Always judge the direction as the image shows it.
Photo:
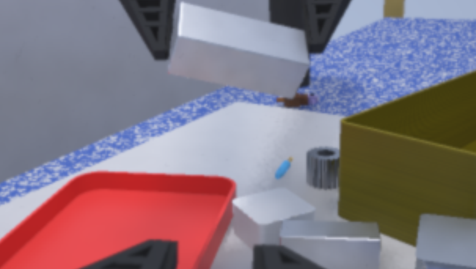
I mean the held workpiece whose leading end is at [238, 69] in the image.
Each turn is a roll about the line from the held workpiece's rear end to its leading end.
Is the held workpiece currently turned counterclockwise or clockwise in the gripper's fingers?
Clockwise
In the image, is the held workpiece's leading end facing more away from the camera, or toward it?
Toward
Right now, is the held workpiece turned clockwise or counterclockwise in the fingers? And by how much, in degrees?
19 degrees clockwise
